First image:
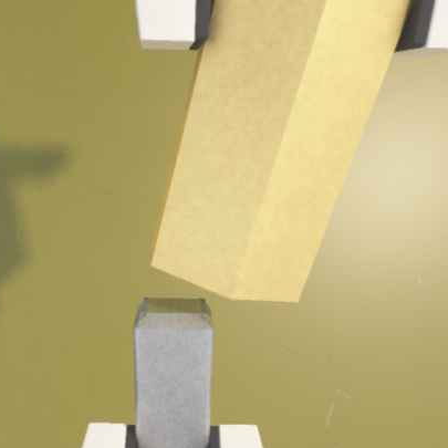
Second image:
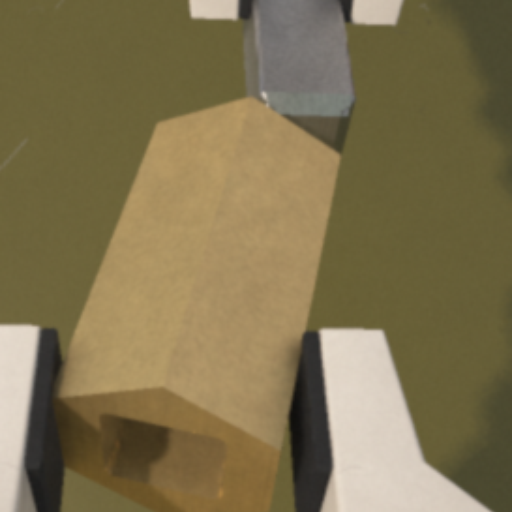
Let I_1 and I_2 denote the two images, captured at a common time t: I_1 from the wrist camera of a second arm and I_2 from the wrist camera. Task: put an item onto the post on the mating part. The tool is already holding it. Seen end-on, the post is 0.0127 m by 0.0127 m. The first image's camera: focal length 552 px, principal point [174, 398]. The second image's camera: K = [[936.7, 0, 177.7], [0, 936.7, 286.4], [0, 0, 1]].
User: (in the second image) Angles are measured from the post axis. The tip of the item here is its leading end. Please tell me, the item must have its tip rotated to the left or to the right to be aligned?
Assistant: To the left.
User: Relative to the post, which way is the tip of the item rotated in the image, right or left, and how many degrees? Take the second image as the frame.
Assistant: Right, 13 degrees
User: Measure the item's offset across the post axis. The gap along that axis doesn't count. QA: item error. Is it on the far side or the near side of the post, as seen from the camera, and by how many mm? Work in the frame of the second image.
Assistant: Far side, 1 mm
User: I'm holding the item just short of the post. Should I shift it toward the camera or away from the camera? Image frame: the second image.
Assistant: I should shift it toward the camera.
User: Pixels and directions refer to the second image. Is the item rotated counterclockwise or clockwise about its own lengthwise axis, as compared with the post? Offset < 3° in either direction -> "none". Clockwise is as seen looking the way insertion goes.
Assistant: none
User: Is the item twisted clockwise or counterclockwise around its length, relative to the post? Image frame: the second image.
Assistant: Counterclockwise
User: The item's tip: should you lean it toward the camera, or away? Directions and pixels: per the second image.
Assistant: toward
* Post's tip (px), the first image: [174, 305]
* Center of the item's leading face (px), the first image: [221, 273]
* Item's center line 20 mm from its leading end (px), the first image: [260, 144]
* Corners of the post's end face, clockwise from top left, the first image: [143, 296], [204, 297], [207, 315], [140, 314]
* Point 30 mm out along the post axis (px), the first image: [176, 97]
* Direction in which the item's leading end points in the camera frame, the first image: [-0.25, 0.85, 0.46]
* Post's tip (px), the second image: [302, 139]
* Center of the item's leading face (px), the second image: [244, 175]
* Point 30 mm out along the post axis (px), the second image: [321, 328]
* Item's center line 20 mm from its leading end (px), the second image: [211, 290]
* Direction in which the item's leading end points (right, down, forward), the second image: [0.24, -0.75, 0.61]
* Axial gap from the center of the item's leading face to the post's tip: 5 mm
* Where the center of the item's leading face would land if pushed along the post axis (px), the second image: [243, 149]
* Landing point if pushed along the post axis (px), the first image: [219, 302]
